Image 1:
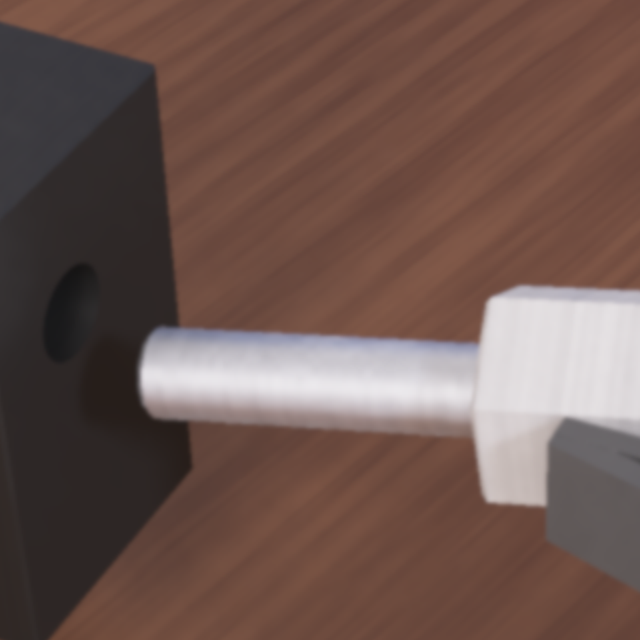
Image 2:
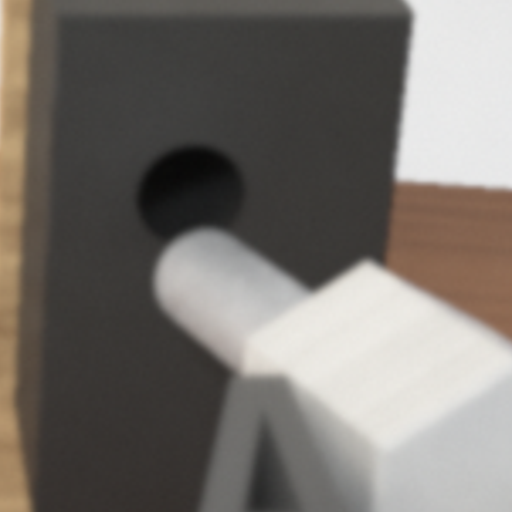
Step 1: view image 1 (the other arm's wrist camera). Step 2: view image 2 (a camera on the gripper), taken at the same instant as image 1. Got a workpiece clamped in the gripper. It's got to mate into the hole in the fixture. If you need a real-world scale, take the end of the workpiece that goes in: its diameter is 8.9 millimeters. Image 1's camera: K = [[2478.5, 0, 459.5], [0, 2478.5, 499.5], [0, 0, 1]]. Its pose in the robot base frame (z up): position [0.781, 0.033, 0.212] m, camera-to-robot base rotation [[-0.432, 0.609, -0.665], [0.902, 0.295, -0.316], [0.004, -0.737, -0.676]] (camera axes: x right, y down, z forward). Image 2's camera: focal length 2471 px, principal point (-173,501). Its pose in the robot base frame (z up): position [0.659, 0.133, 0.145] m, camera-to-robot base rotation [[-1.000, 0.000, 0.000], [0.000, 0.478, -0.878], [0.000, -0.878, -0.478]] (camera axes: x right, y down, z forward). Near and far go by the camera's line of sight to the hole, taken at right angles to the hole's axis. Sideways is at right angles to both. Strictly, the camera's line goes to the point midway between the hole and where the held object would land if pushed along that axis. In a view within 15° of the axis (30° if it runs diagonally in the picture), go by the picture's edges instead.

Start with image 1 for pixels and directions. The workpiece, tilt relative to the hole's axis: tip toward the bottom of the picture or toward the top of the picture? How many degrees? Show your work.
Tip at (152,372)
30 mm back along its center line: (447,389)
If it were straight, that would be at (426,461)
The difference has a component of 74.8 px toward the top of the picture
At about 10.57 px/mm, that's 74.8 / 10.57 = 7.1 mm
Its back end leans asin(7.1 / 30) = 14° that way, so its tip points toward the bottom of the picture
Answer: Down, 14 deg
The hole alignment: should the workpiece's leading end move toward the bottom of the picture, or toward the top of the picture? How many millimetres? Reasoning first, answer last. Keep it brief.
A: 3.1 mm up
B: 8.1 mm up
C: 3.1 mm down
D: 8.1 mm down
Tip at (152,372), hole at (71,313)
Gap along the axis ≈ 8.7 mm
Pushed straight in, it lands at (76,347)
Its miss has a component of 31.6 px toward the bottom of the picture
Scale that way ≈ 10.15 px/mm
Offset = 31.6 / 10.15 = 3.1 mm
Answer: A
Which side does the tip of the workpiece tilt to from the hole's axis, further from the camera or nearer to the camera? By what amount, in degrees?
Nearer, 4 deg
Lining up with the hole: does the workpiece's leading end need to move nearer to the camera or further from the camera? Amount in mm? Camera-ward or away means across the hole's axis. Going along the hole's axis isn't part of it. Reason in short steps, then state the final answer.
Image 1: tip at (152,372), hole at (71,313)
Image 2: tip at (199,275), hole at (190,195)
Let g be the gap along the axis, d the offset away from image 1's camera, and s the offset downward in image 1
s ≈ 3.1 mm
In image 1 it looks 9.1 mm out along the axis: 0.88 g + 0.47 d = 9.1
In image 2 it looks 7.1 mm out along the axis: 0.39 g + 0.84 d + 0.37 s = 7.1
Solving: g = 8.7 mm, d = 3.0 mm
Answer: Nearer, 3.0 mm
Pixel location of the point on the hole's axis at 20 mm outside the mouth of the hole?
(250,369)
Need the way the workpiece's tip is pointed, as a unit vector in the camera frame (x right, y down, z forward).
[-0.96, -0.07, 0.25]
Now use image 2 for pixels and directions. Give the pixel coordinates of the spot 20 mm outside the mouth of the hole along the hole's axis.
(220,280)
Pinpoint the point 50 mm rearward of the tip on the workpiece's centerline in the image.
(438,459)
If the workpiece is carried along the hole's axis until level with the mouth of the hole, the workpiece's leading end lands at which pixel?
(187,239)
